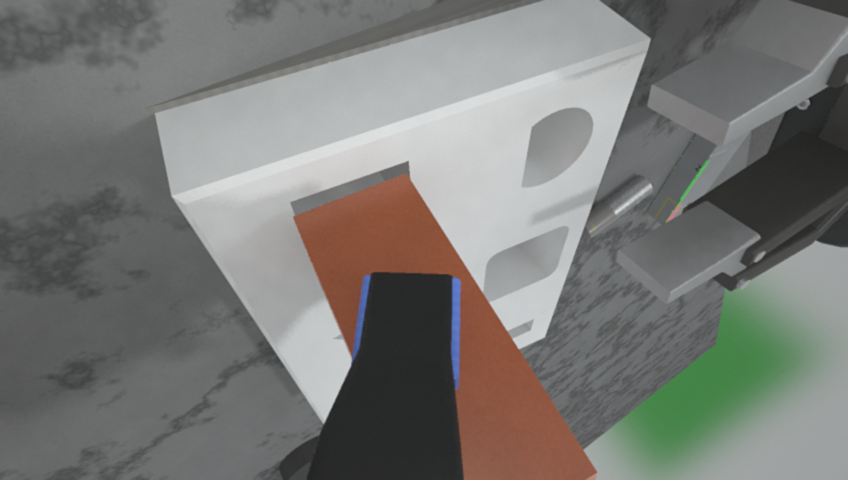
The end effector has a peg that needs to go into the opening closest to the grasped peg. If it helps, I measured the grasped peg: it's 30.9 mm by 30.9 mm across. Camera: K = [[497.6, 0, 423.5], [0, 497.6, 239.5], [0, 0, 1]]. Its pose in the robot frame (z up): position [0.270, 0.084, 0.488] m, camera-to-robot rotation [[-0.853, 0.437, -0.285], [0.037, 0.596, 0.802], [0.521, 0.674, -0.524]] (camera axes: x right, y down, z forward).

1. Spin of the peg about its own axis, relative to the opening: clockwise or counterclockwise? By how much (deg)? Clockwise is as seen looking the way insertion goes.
0°
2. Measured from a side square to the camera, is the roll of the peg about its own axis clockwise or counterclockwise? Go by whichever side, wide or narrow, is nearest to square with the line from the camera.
clockwise
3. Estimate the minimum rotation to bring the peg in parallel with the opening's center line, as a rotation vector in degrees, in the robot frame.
[2, 1, 0]
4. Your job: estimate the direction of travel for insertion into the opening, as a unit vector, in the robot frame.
[-0.12, 0.00, -0.99]
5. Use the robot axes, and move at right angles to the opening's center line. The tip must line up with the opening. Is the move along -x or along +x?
-x
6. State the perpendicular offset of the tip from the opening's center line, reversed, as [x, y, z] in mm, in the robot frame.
[-1.3, 0.0, 0.2]
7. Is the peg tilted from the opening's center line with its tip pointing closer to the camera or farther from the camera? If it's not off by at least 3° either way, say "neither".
neither
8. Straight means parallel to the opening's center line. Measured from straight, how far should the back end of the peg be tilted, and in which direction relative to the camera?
2°, toward the camera
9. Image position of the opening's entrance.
(359, 220)
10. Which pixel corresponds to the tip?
(358, 228)
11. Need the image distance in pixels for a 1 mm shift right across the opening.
3.6
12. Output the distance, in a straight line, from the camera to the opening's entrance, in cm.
14.2 cm
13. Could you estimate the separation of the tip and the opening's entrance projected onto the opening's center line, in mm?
2.5 mm
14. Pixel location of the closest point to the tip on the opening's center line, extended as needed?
(363, 226)
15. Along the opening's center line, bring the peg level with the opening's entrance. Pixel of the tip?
(355, 222)
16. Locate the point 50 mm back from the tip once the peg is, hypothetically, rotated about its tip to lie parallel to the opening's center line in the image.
(435, 386)
